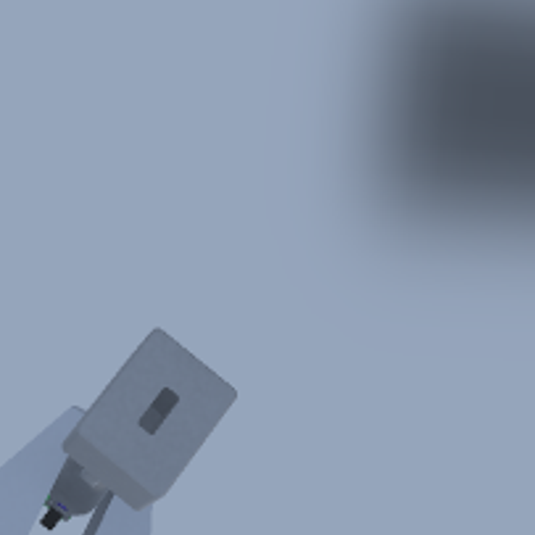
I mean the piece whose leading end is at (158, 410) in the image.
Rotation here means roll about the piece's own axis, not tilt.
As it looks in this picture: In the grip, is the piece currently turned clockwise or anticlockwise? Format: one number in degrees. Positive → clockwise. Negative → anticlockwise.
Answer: 11
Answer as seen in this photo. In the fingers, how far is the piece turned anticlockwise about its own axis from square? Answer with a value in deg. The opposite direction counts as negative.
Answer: -11
